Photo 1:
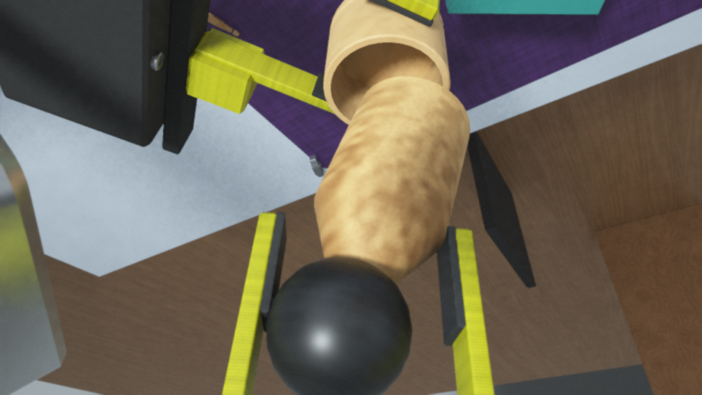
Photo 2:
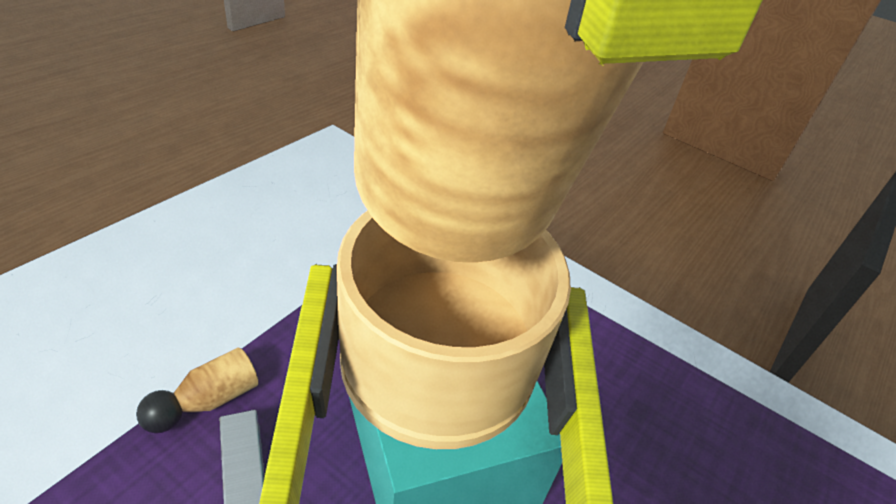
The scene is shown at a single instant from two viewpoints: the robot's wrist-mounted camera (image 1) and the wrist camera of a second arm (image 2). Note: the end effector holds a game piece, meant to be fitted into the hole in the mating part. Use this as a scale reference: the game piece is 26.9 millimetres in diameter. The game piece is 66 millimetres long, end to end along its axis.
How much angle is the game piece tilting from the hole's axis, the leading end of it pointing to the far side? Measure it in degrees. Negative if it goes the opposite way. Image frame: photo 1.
4
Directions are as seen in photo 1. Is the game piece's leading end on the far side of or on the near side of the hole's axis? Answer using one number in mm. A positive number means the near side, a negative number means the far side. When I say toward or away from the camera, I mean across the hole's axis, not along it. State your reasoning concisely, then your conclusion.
Photo 1: leading end at x=412, y=123, hole at x=386, y=90
Photo 2: leading end at x=458, y=172, hole at x=455, y=261
Let g be the gap along the axis, d the offset away from photo 1's camera, and s the offset to the right in photo 1
s ≈ 6.2 mm
In photo 1 it looks 7.7 mm out along the axis: 0.64 g + 0.76 d - 0.03 s = 7.7
In photo 2 it looks -1.6 mm across the axis (right is positive): 0.84 d - 0.54 s = -1.6
Solving: g = 9.9 mm, d = 2.1 mm
So: -2.1
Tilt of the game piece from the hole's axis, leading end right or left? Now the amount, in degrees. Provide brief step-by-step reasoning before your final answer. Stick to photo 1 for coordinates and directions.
Leading end at x=412, y=123
50 mm back along its center line: x=346, y=308
If it were straight, that would be at x=422, y=327
The difference has a component of 74.8 px left
At about 5.81 px/mm, that's 74.8 / 5.81 = 12.9 mm
Its tail end leans asin(12.9 / 50) = 15° that way, so its leading end points right
So: 15 degrees right
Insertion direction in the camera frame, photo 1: [0.05, -0.80, 0.60]
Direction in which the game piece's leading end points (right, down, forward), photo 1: [0.31, -0.73, 0.61]
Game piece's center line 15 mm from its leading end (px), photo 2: x=482, y=89
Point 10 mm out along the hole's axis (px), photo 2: x=465, y=205
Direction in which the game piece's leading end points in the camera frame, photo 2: [-0.15, 0.48, 0.86]
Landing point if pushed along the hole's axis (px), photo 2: x=450, y=227
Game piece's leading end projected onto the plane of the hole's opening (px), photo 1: x=411, y=96
